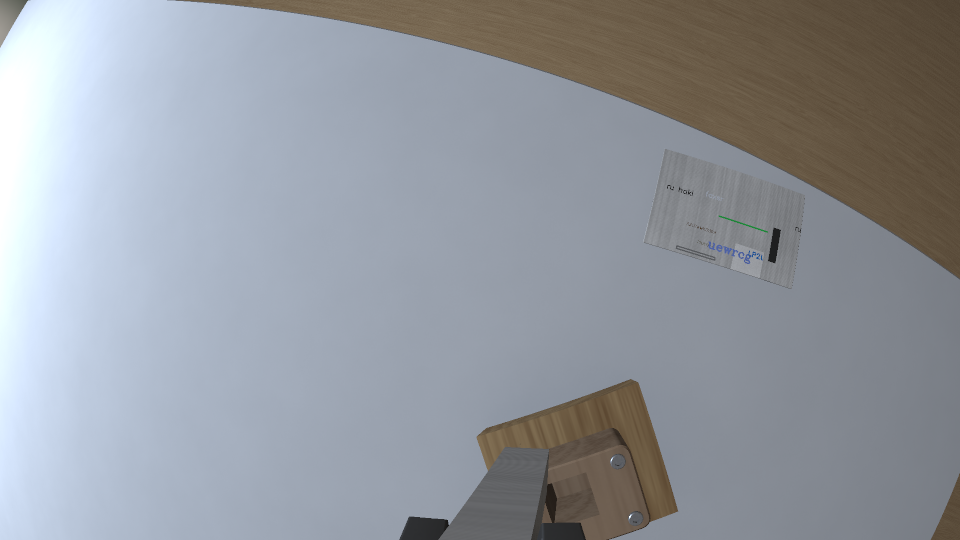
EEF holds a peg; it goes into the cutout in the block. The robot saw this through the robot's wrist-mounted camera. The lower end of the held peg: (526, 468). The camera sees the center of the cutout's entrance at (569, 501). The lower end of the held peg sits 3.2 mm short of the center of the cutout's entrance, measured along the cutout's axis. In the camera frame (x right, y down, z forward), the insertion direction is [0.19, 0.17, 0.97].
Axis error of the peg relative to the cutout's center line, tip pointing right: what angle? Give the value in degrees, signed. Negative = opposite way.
0

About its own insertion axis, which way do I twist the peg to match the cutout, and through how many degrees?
Counterclockwise, through 21 degrees.

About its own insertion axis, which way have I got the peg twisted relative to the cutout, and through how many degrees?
Clockwise, through 21 degrees.

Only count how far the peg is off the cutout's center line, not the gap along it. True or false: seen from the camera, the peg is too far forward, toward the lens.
True

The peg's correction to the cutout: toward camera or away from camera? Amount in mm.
Away from camera, 11.0 mm.

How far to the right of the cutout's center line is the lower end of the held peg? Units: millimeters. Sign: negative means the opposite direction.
-17.5

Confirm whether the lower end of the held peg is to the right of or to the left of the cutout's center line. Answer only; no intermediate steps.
left

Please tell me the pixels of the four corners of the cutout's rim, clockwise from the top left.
(539, 486), (586, 472), (599, 514), (553, 528)

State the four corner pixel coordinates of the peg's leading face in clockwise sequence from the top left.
(508, 449), (546, 451), (544, 487), (506, 485)

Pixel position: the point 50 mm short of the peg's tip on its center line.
(508, 514)

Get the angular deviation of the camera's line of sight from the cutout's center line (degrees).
18 degrees

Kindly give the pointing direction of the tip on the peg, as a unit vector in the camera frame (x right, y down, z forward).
[0.18, 0.18, 0.97]

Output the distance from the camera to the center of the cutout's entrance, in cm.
17.6 cm

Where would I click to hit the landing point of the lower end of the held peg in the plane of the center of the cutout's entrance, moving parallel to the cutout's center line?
(527, 466)
